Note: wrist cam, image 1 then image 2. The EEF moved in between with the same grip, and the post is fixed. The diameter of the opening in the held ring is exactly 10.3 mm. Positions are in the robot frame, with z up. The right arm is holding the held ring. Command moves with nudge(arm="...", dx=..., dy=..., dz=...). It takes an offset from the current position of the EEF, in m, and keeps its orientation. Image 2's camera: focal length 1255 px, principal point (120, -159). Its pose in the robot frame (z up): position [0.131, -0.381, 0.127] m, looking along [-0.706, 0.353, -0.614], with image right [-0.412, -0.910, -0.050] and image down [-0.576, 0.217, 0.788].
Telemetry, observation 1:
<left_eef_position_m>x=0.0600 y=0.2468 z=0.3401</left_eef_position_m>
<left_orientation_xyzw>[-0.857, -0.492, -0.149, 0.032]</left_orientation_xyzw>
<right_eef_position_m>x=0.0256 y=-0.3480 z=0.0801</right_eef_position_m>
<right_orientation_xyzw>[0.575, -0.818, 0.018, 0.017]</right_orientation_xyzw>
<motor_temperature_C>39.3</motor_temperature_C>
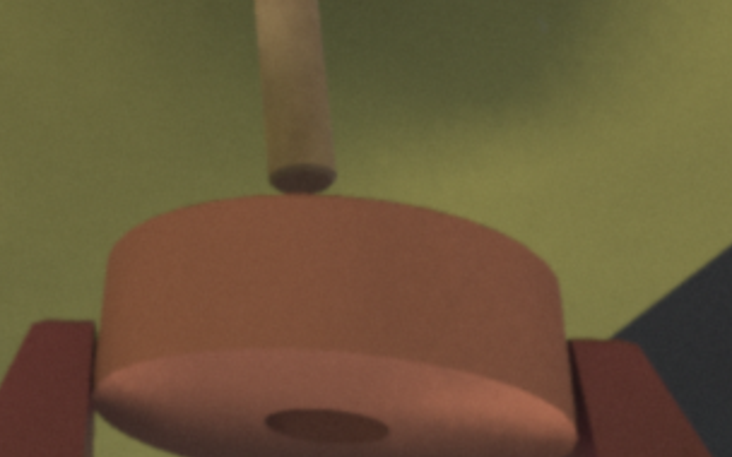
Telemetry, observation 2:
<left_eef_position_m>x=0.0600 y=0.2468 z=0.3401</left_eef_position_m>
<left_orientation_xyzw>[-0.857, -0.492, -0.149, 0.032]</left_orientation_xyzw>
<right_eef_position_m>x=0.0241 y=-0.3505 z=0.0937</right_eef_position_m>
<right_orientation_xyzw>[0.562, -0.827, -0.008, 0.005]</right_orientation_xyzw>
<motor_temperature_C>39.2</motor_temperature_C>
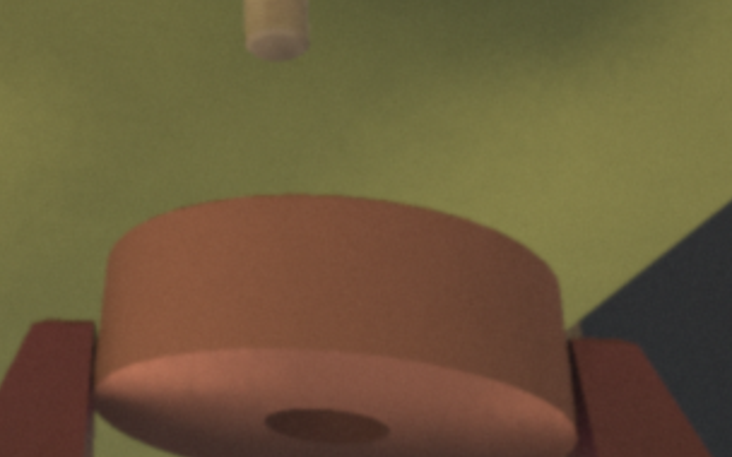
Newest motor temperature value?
39.2 C

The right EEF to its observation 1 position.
nudge(arm="right", dx=0.0015, dy=0.0025, dz=-0.0136)

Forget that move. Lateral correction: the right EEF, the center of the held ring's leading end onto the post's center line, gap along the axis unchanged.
nudge(arm="right", dx=0.0013, dy=0.0035, dz=0.0000)
